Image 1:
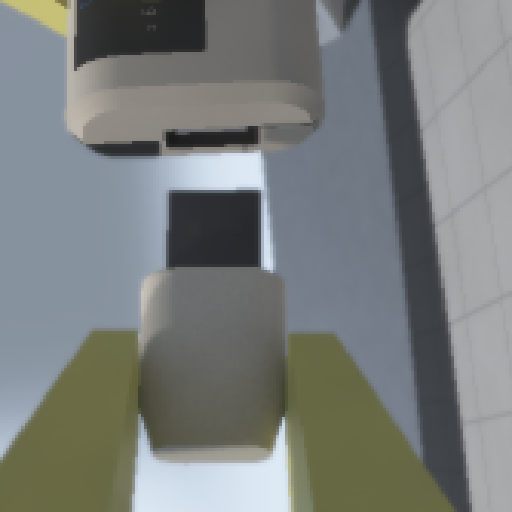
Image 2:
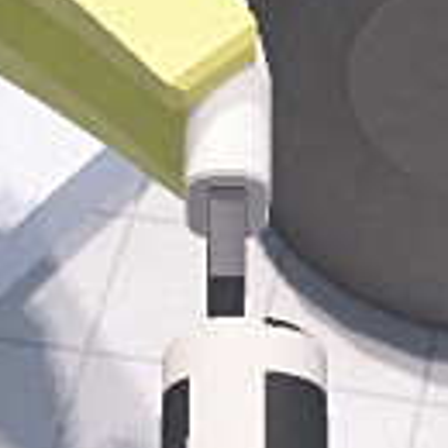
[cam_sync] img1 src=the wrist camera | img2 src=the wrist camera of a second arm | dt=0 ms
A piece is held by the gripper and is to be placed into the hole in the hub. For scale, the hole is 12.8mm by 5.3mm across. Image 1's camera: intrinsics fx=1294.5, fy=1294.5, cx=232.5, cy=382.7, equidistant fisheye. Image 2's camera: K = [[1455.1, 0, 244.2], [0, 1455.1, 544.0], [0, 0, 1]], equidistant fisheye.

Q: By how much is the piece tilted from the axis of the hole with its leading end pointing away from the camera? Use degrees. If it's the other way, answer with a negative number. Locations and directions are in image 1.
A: 0.0

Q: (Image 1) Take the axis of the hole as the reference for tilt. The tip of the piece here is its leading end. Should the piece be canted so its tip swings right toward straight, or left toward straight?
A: Left

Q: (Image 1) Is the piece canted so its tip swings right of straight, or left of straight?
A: Right

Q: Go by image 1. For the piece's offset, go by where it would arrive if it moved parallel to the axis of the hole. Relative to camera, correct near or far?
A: Far

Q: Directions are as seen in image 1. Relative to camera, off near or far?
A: Near

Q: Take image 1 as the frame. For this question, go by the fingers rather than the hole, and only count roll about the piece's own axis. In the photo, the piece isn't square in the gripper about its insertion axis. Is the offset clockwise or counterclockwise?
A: Counterclockwise
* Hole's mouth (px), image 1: (212, 137)
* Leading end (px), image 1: (215, 196)
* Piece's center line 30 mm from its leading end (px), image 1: (212, 420)
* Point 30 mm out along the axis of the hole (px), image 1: (221, 345)
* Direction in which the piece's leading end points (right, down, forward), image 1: [0.01, -0.95, 0.32]
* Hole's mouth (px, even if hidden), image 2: (260, 385)
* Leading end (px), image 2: (226, 299)
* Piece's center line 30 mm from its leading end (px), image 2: (227, 84)
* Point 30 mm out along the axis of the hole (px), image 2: (259, 163)
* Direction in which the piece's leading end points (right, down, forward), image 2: [0.00, 0.97, -0.26]
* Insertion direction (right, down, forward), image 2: [0.00, 0.95, -0.31]
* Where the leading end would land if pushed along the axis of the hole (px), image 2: (225, 385)
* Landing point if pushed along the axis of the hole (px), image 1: (211, 122)
